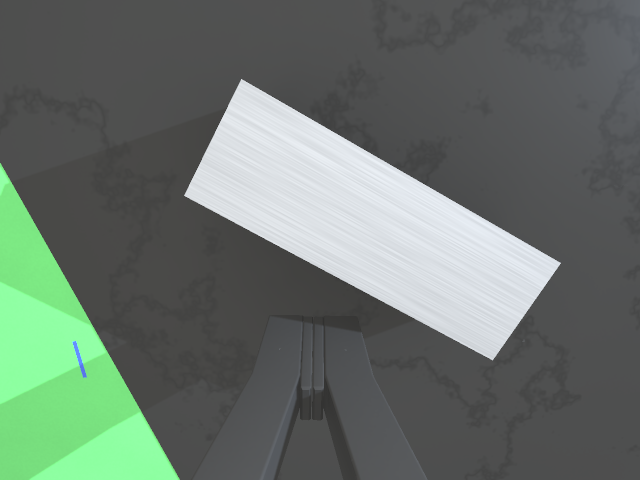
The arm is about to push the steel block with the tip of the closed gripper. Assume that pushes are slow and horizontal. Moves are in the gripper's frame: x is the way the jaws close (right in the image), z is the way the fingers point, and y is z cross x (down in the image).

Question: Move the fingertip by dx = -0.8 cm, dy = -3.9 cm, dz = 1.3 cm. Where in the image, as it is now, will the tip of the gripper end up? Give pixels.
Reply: (281, 167)

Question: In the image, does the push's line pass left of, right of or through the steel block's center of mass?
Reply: Left of it

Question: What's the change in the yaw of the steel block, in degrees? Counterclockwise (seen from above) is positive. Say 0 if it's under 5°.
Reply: -26

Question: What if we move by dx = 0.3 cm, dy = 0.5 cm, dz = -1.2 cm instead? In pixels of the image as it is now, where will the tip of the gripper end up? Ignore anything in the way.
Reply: (324, 385)

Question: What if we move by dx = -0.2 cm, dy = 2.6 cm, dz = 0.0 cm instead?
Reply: (305, 399)
